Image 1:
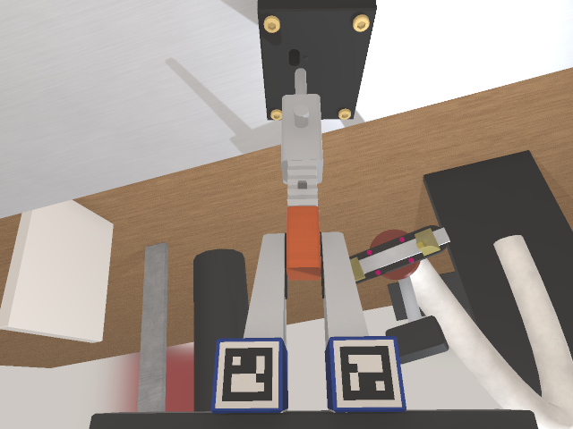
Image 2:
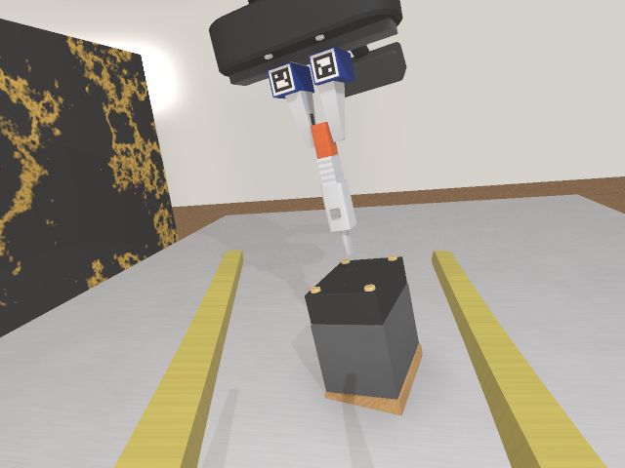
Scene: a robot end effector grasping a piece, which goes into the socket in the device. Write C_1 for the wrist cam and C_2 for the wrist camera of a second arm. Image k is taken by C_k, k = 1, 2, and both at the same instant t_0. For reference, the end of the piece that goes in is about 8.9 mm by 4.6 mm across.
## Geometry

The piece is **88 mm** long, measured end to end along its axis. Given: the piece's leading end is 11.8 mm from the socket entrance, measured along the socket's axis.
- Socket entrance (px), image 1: [294, 58]
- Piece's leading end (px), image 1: [300, 76]
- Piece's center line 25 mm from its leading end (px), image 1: [301, 121]
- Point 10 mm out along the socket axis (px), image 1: [294, 74]
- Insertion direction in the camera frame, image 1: [-0.01, -0.89, 0.46]
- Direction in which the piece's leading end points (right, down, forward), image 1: [0.00, -0.89, 0.46]
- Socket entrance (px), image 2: [348, 270]
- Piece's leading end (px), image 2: [349, 253]
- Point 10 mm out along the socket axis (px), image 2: [345, 256]
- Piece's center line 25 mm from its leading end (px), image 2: [341, 218]
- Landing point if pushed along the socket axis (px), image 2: [352, 269]
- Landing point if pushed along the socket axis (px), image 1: [300, 57]
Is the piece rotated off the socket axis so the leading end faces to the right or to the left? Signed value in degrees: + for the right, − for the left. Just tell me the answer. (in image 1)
1
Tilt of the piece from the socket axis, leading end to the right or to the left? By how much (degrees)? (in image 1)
Right, 1°
